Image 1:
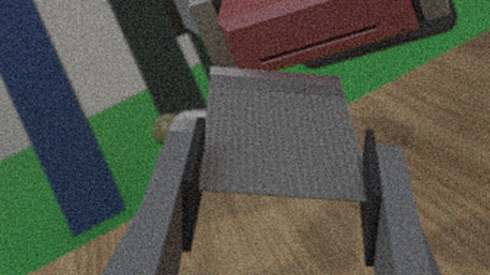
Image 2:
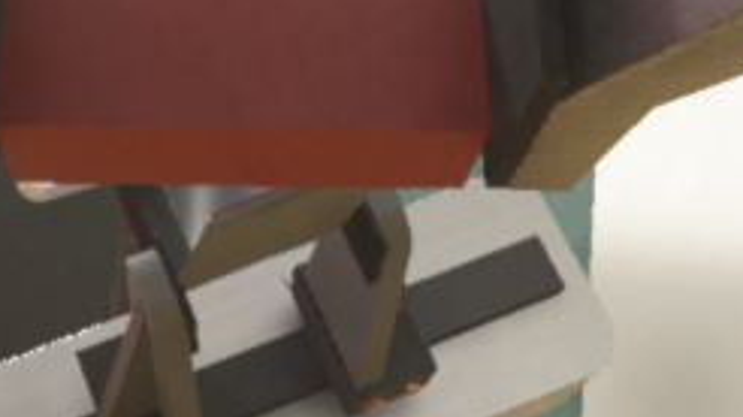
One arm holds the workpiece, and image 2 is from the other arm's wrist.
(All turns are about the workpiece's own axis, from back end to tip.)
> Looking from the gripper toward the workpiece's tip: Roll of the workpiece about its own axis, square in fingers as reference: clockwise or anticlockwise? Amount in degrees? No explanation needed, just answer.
2.5 deg clockwise
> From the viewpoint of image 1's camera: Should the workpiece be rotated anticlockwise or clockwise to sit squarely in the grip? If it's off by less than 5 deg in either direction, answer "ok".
ok
